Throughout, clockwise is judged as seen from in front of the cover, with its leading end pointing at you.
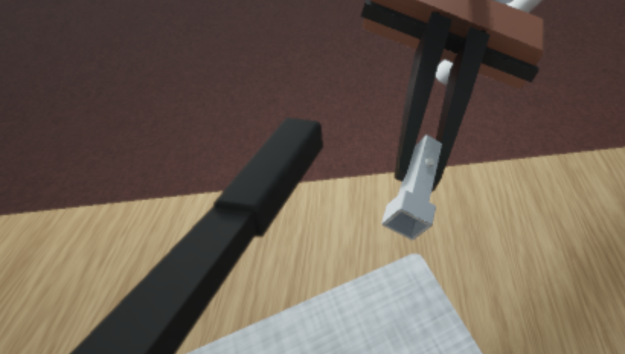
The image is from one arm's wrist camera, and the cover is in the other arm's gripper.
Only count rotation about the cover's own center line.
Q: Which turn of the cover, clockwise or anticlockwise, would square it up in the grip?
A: Anticlockwise

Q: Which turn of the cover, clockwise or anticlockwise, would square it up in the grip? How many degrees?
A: 15 deg anticlockwise
